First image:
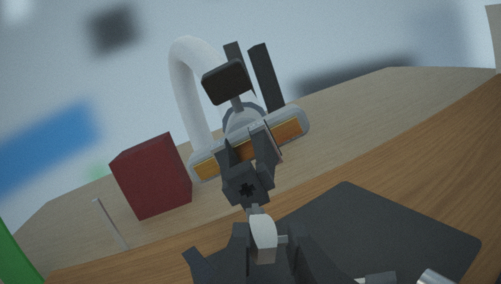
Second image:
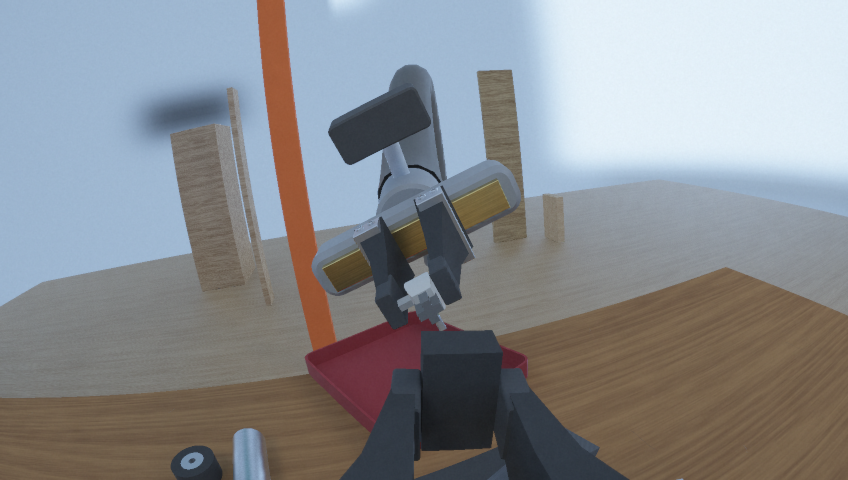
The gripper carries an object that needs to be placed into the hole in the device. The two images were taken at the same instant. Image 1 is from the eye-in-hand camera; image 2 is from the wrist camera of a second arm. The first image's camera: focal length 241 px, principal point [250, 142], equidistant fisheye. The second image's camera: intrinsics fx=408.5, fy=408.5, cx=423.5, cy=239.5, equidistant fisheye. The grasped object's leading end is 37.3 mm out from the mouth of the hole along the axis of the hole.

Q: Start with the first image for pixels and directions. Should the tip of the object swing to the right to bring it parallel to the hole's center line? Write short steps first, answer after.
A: Tip at [254, 210]
30 mm back along its center line: [263, 245]
If it were straight, that would be at [259, 243]
The difference has a component of 4.1 px to the right
At about 2.05 px/mm, that's 4.1 / 2.05 = 2.0 mm
Its back end leans asin(2.0 / 30) = 4° that way, so its tip points to the left
Answer: Yes
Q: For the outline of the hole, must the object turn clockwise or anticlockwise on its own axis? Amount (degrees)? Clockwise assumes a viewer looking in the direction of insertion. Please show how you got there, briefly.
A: Across its tip, its midline runs from [246, 210] to [262, 209]
Matched to the hole, that would run from [246, 213] to [261, 206]
So it's rolled about 28° clockwise
Answer: Anticlockwise, 28 degrees
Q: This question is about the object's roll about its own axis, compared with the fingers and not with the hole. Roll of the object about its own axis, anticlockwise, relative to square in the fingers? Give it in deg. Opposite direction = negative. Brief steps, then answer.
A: Across its tip, its midline runs from [246, 210] to [262, 209]
Square in the fingers, that would run from [246, 210] to [262, 209]
So it's rolled about 0°
Answer: 0
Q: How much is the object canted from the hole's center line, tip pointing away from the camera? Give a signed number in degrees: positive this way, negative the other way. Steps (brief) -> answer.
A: Tip at [254, 210]
30 mm back along its center line: [263, 245]
If it were straight, that would be at [259, 243]
The difference has a component of 2.3 px further from the camera
At about 1.46 px/mm, that's 2.3 / 1.46 = 1.6 mm
Its back end leans asin(1.6 / 30) = 3° that way, so its tip points nearer to the camera
Answer: -3
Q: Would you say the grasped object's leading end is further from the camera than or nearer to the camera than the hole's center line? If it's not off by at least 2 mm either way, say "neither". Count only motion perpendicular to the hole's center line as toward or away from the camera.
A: Nearer
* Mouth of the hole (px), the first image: [247, 190]
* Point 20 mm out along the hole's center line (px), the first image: [248, 205]
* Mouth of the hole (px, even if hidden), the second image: [454, 373]
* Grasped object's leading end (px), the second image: [430, 312]
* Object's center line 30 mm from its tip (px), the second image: [423, 292]
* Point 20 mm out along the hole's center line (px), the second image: [448, 345]
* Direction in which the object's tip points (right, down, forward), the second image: [0.09, 0.14, -0.99]
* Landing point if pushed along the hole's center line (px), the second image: [438, 358]
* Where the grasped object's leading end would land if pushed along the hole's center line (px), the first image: [250, 181]
